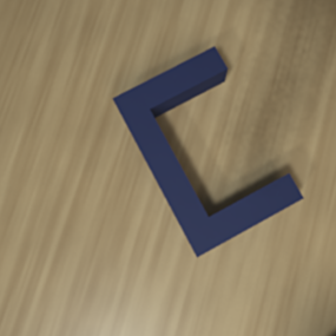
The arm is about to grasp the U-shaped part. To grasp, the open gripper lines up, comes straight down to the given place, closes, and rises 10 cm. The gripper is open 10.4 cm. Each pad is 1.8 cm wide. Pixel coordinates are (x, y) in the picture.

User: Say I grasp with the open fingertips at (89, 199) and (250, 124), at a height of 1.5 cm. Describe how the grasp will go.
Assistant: It's held firmly, and lifts cleanly.
